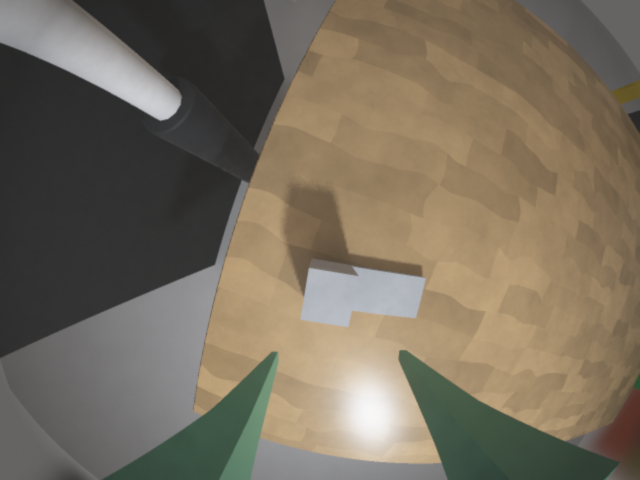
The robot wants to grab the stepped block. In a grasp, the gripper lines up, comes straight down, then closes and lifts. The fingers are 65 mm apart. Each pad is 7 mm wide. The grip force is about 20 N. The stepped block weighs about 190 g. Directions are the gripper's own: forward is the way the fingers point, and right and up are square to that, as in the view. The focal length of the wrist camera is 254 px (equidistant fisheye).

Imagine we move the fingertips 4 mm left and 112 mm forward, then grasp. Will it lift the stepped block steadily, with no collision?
No.
